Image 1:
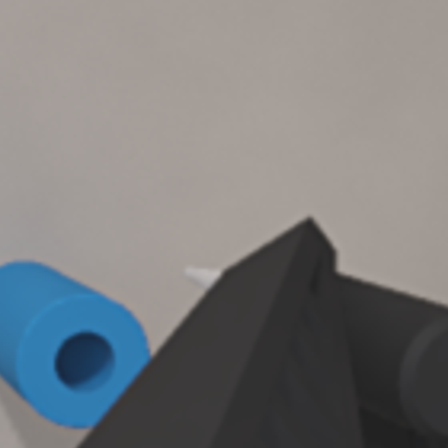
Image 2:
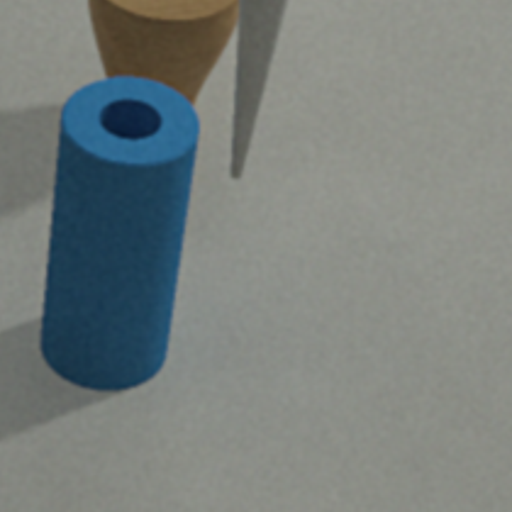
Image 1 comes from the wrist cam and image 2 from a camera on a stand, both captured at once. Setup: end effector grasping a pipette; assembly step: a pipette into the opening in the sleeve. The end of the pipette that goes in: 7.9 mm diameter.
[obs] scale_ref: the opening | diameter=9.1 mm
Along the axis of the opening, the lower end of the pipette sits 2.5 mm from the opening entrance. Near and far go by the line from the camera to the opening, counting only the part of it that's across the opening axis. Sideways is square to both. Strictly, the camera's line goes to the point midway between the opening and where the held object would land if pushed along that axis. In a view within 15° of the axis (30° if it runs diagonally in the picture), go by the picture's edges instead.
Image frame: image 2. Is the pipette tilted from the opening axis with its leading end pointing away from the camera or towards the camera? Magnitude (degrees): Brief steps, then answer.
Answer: If it were straight, the pipette would be seen about 50° from end-on
It's seen about 49° from end-on
Its rear end leans 50 - 49 = 1° towards the camera, so its leading end points away from the camera
Answer: Away, 1 degree
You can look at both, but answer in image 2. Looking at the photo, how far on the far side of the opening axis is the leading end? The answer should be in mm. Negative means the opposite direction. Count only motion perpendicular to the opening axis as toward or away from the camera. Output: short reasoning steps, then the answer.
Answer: Image 2: leading end at (236, 175), opening at (130, 119)
Image 1: leading end at (189, 272), opening at (85, 361)
Let g be the gap along the axis, d the offset away from image 2's camera, and s the offset to the right in image 2
s ≈ 15.7 mm
In image 2 it looks -6.1 mm out along the axis: 0.77 g + 0.64 d - 0.02 s = -6.1
In image 1 it looks 4.7 mm out along the axis: 0.29 g - 0.86 d - 0.41 s = 4.7
Solving: g = 2.5 mm, d = -12.1 mm
Answer: -12.1
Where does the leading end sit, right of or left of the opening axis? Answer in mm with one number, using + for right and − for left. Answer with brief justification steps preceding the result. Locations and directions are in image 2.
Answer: Leading end at (236, 175), opening at (130, 119)
Gap along the axis ≈ 2.5 mm
Pushed straight in, it lands at (233, 189)
Its miss has a component of 112.1 px right
Scale that way ≈ 7.13 px/mm
Offset = 112.1 / 7.13 = 15.7 mm
Answer: 15.7
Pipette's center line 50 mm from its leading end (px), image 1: (317, 323)
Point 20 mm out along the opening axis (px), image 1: (120, 386)
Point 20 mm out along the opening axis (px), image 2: (143, 6)
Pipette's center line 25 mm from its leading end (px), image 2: (258, 32)
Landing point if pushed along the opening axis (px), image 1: (184, 270)
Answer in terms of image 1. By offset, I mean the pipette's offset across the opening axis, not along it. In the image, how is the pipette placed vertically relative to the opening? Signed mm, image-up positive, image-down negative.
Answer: +18.7 mm
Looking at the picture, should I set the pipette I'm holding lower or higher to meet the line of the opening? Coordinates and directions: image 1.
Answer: lower
